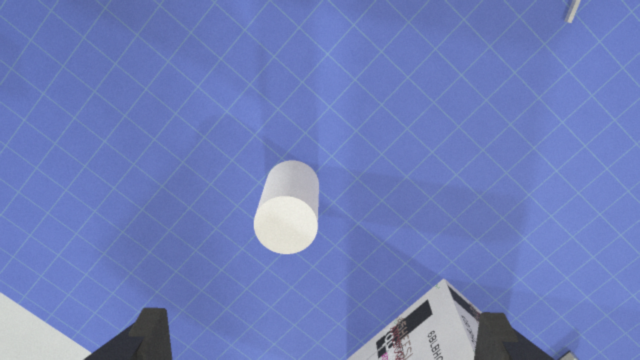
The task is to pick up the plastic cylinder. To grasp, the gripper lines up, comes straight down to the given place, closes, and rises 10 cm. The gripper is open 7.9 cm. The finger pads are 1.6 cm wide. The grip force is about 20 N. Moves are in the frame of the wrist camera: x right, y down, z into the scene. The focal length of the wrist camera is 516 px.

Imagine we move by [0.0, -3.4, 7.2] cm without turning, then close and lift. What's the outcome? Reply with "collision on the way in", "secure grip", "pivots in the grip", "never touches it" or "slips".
secure grip

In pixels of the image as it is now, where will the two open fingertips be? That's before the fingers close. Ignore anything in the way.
[222, 197] and [420, 200]

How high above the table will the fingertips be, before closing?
2.2 cm
